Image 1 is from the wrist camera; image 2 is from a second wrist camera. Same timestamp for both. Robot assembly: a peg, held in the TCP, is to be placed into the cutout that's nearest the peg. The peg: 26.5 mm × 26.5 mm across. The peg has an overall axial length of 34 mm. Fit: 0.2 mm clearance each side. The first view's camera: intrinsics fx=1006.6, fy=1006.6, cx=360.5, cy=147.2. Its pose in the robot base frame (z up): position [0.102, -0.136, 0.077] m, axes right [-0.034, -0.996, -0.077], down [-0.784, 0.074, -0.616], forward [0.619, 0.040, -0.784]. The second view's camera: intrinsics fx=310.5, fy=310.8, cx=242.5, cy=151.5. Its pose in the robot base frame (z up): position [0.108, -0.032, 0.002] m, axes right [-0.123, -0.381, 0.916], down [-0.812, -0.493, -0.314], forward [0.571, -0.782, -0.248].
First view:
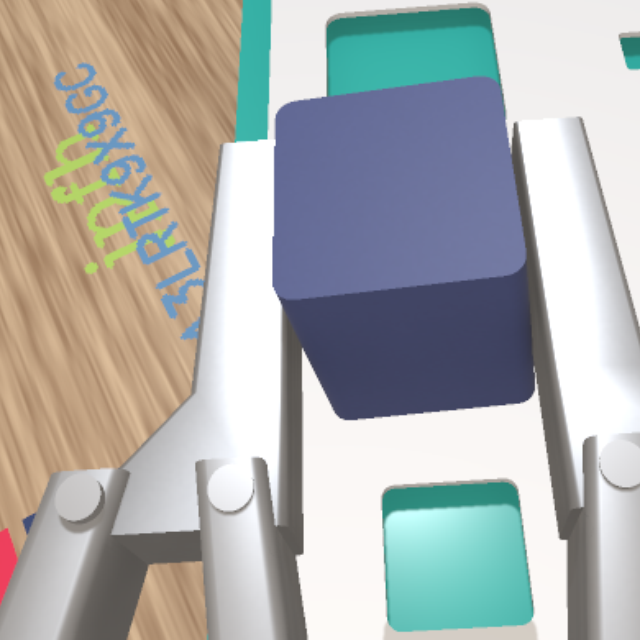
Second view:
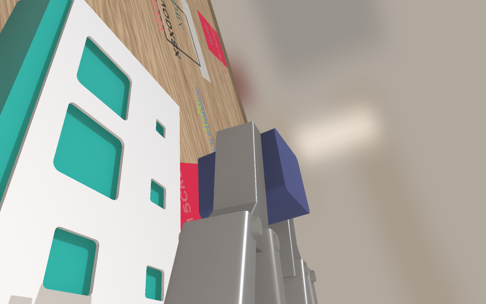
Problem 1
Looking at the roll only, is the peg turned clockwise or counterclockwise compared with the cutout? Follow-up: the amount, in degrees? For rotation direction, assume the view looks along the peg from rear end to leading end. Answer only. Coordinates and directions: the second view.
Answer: 0°
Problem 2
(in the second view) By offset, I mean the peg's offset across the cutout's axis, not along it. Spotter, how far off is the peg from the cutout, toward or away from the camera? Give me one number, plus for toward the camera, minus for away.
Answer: -1.5 mm
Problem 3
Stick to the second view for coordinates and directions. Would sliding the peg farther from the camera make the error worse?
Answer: Yes
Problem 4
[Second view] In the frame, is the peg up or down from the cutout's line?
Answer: It's up from the line in the frame.
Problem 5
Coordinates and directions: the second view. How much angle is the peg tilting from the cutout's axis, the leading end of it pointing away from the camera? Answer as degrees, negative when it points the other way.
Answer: 5
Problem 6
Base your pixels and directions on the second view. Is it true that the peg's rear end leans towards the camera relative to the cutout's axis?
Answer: yes
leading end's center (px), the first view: (426, 318)
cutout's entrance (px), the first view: (454, 551)
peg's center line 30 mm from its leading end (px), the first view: (395, 198)
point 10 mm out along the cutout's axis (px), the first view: (454, 535)
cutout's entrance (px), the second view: (74, 261)
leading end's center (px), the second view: (216, 196)
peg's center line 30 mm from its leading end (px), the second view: (283, 174)
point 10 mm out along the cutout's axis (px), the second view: (91, 256)
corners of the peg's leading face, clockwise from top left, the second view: (197, 155), (230, 181), (234, 236), (199, 217)
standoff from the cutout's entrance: 76.1 mm
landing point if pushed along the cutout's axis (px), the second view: (73, 241)
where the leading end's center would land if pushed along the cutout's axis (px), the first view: (436, 506)
